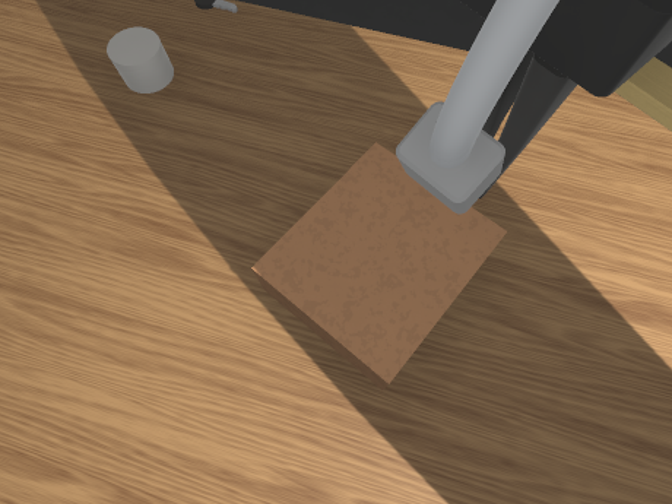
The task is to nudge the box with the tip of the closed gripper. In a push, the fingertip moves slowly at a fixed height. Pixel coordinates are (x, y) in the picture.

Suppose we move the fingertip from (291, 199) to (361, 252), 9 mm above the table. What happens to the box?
It slides along with almost no turn.
